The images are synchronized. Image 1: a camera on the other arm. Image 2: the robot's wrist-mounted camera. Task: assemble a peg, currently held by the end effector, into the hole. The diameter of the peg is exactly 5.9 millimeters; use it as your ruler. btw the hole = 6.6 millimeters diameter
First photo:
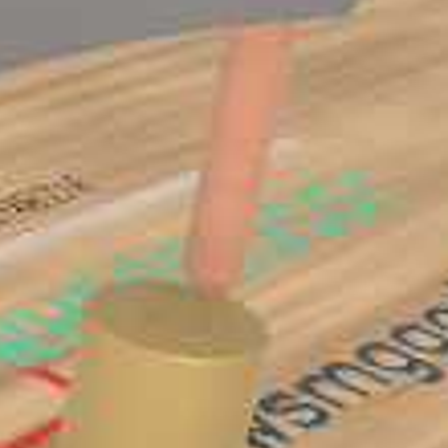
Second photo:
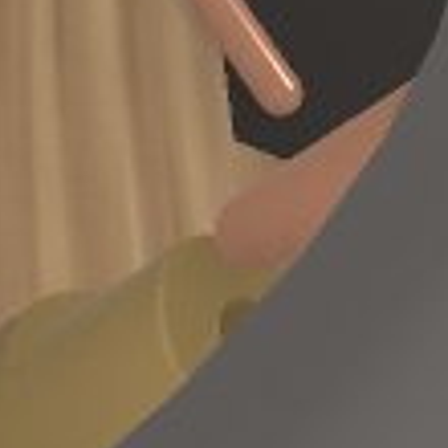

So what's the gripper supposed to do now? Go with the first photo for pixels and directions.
Shift the peg 0.002 m to the left and 0.007 m toward the viewer. Then guide it straight in.
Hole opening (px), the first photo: (176, 317)
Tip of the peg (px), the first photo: (207, 292)
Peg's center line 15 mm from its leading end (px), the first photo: (239, 139)
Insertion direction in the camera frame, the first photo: [-0.15, 0.85, 0.50]
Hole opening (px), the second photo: (254, 339)
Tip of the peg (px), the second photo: (229, 247)
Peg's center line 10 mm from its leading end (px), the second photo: (325, 188)
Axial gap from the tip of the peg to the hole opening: 0.000 m
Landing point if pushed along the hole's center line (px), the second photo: (228, 247)
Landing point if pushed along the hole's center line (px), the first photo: (207, 293)
